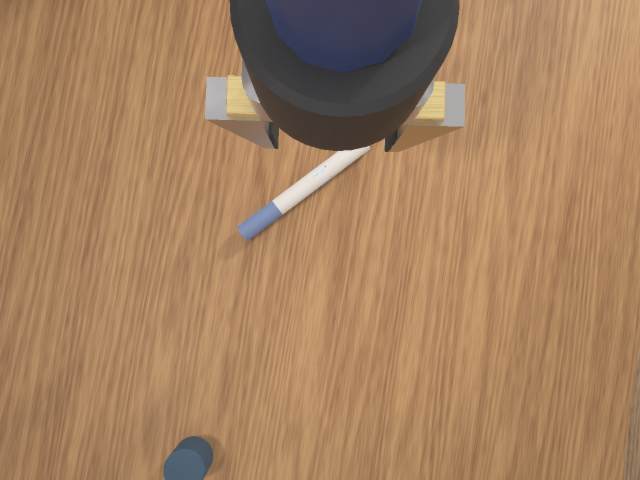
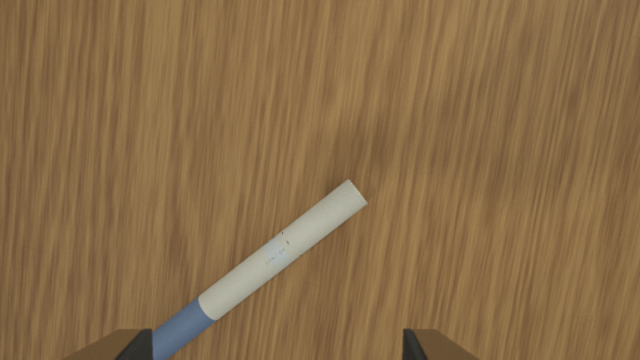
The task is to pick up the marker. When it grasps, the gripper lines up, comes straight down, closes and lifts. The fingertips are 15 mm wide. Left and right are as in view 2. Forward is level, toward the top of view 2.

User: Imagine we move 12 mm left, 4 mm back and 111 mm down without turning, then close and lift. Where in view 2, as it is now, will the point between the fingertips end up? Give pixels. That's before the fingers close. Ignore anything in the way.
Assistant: (271, 254)

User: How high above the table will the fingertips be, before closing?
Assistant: 7 mm

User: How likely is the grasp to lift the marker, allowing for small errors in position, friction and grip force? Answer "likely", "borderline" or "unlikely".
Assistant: borderline

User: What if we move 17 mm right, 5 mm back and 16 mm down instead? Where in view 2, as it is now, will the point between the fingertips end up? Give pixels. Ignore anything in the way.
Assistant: (336, 341)

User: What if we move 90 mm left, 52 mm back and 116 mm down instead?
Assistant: (130, 337)

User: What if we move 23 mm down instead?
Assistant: (283, 318)

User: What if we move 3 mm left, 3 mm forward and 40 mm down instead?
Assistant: (278, 289)
